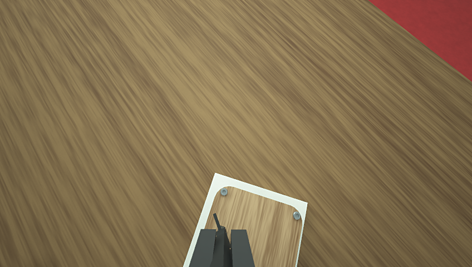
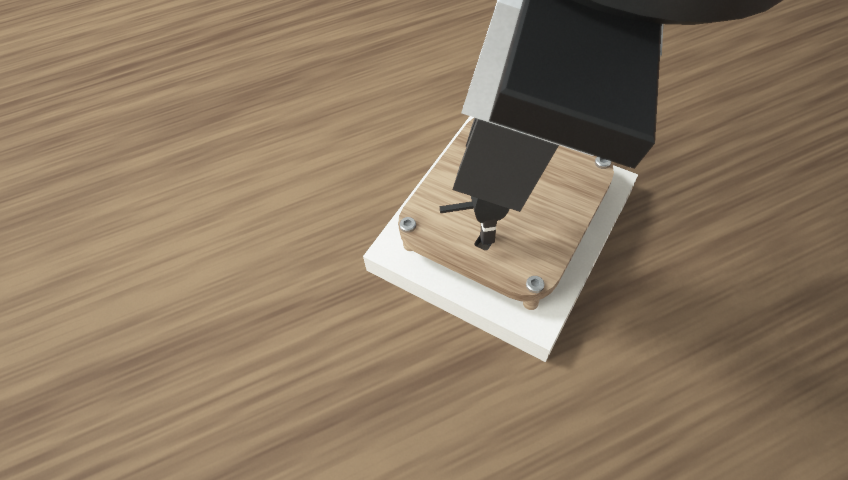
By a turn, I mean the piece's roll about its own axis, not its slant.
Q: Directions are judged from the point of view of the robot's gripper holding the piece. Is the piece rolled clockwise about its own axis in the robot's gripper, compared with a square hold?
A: no
